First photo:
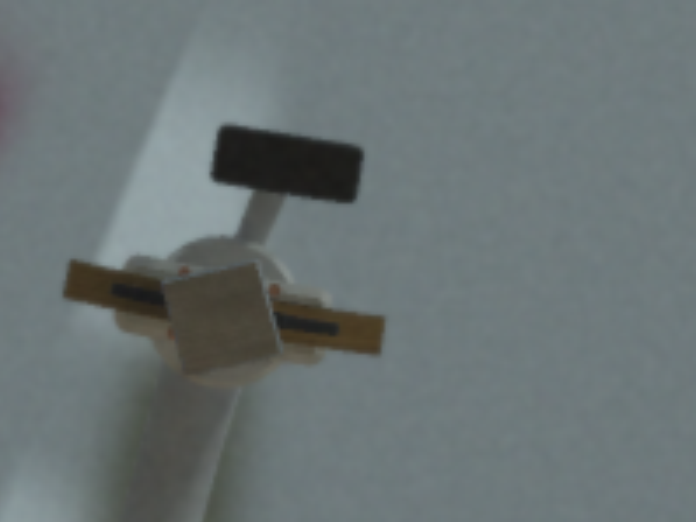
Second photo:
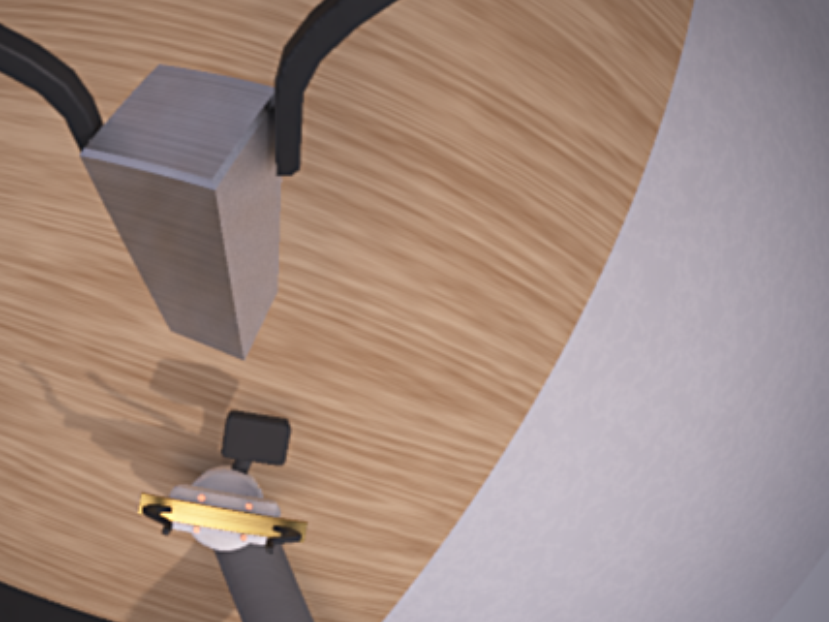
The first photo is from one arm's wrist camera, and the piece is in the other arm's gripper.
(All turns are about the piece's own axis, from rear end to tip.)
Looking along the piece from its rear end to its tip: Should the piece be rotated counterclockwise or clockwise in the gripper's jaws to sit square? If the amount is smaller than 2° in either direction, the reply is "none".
Counterclockwise

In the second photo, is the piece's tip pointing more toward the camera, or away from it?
Away
